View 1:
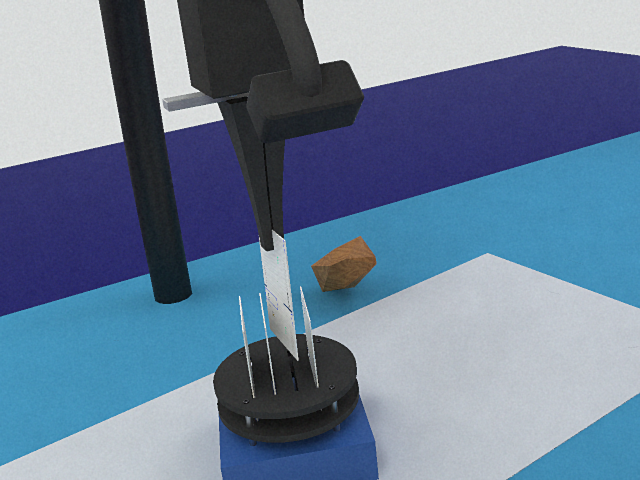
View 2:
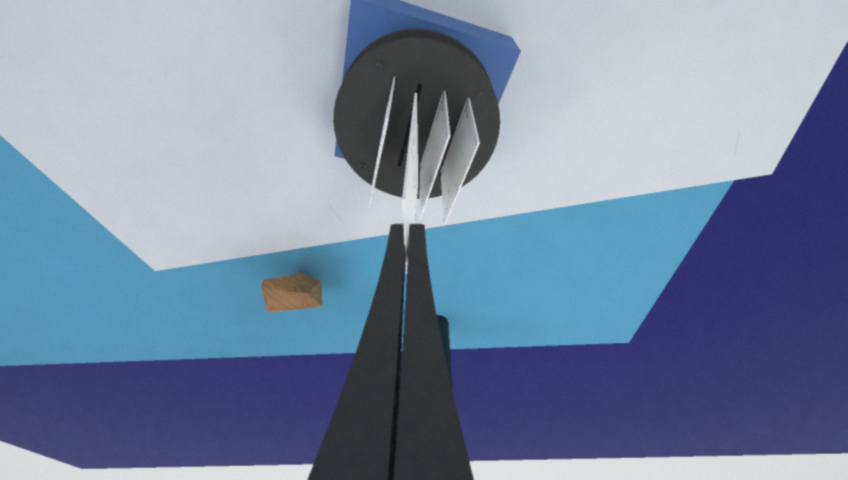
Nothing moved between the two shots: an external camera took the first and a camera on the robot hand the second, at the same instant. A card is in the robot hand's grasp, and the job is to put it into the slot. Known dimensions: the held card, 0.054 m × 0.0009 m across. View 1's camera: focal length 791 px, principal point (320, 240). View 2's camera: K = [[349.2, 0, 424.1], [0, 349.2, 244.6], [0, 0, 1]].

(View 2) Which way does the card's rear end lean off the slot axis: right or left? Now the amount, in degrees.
2 degrees left
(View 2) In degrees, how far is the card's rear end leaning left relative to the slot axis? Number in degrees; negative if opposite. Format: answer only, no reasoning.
2
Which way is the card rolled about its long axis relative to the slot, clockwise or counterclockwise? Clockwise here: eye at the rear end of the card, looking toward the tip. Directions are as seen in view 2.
counterclockwise
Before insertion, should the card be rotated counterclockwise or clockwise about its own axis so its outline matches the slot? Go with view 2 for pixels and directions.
clockwise
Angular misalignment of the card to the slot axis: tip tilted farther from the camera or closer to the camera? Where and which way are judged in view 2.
closer
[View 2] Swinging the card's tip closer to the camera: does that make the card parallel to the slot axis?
no
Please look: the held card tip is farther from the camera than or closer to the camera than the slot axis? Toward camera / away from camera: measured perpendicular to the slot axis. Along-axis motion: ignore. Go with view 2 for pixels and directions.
closer
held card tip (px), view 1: (283, 344)
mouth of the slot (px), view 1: (292, 369)
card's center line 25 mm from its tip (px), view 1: (279, 311)
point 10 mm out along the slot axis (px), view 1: (290, 357)
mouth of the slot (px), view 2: (408, 128)
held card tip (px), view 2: (416, 141)
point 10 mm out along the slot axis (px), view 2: (408, 136)
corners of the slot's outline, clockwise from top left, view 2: (418, 83), (422, 84), (401, 167), (397, 166)
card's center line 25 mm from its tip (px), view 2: (414, 166)
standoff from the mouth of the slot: 25.5 mm
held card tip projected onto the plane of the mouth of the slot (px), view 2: (417, 121)
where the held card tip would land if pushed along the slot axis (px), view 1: (288, 375)
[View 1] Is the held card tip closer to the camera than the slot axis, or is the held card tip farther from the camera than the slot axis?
closer
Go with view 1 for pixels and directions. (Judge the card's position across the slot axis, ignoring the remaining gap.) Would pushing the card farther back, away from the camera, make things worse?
No
